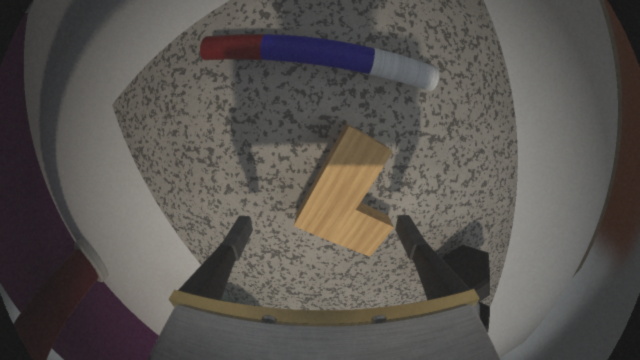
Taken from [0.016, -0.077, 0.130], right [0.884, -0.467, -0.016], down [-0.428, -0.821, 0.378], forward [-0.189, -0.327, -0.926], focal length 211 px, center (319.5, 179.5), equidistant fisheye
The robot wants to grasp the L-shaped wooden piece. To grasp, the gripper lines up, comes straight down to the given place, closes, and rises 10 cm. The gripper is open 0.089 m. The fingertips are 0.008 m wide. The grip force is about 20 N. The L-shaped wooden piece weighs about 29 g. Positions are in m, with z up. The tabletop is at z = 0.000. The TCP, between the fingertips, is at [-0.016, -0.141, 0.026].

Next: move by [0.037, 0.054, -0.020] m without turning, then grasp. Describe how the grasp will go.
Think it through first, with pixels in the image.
Open fingertips: [262, 111] and [409, 112]
Their height above the table: 0.006 m
Way in: clear.
Between the pads: nothing. They close 0.005 m to the side of it.
Answer: The fingers miss it, and close on air.

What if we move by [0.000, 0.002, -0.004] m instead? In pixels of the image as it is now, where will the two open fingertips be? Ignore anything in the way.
[251, 217] and [393, 217]

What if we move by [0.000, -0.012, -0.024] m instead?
[270, 217] and [391, 216]

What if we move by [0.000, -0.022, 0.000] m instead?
[271, 248] and [404, 246]

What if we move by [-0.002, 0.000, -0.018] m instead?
[257, 210] and [386, 209]

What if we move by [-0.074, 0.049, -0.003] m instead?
[149, 202] and [251, 207]

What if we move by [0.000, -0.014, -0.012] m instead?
[268, 228] and [396, 227]

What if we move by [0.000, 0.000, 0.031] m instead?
[235, 256] and [413, 256]
